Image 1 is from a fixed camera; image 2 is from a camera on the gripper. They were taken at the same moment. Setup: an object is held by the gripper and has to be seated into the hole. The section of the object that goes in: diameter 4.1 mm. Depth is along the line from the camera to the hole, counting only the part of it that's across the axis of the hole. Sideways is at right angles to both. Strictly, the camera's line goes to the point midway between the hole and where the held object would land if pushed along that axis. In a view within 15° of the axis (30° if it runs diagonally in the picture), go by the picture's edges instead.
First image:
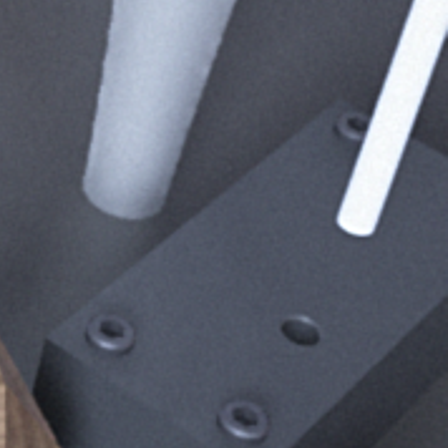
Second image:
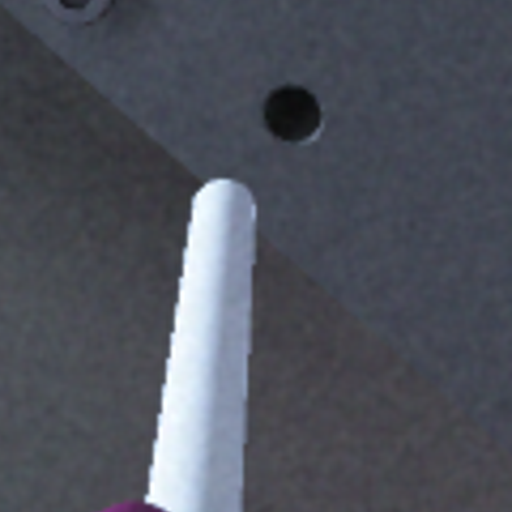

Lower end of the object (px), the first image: (355, 223)
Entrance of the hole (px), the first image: (301, 330)
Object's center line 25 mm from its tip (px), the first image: (421, 40)
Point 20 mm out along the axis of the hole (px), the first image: (342, 208)
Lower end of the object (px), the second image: (224, 208)
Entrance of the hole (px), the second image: (292, 115)
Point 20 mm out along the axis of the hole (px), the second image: (257, 194)
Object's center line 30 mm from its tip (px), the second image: (199, 458)
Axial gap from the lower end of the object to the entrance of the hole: 19.9 mm
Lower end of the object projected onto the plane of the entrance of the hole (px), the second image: (264, 128)
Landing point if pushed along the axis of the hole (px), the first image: (314, 344)
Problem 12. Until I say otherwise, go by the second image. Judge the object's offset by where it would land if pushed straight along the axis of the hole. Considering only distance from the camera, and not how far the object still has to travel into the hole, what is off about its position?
It is too far from the camera
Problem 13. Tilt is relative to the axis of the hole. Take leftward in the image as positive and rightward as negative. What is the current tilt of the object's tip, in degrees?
8°
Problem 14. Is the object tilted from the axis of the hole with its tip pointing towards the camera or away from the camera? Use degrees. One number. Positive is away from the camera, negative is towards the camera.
0
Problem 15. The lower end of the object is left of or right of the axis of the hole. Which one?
Left
